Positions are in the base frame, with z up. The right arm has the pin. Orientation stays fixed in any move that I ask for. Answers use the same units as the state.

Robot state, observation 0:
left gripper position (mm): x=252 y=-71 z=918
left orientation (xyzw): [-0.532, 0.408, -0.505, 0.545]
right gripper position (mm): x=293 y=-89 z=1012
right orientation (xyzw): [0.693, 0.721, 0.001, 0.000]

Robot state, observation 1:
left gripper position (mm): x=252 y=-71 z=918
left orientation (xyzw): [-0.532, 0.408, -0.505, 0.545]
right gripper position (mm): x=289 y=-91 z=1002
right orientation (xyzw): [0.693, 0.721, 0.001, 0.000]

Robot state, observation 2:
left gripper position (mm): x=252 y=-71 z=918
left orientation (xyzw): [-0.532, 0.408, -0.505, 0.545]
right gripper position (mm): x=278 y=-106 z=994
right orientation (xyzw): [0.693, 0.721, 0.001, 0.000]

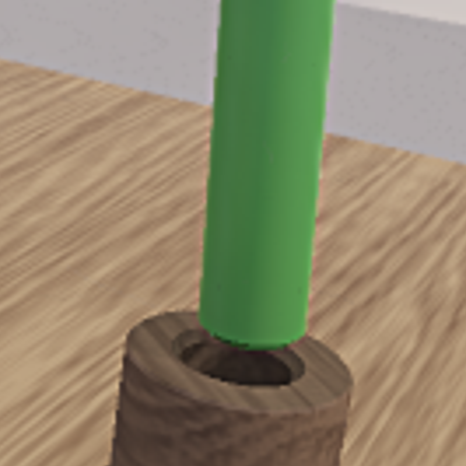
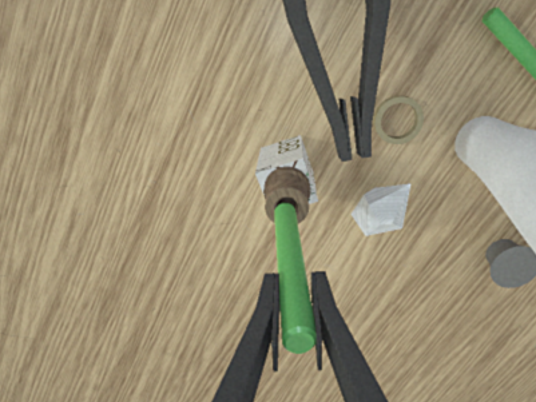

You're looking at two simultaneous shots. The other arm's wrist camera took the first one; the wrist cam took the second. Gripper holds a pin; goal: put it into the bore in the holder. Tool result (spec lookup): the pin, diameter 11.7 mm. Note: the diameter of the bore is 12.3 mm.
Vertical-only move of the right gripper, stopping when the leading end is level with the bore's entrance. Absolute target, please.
x=278 y=-106 z=991
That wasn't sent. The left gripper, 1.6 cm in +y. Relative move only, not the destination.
x=0 y=16 z=0
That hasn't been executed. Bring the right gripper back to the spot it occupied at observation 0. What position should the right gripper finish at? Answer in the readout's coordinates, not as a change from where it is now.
x=293 y=-89 z=1012
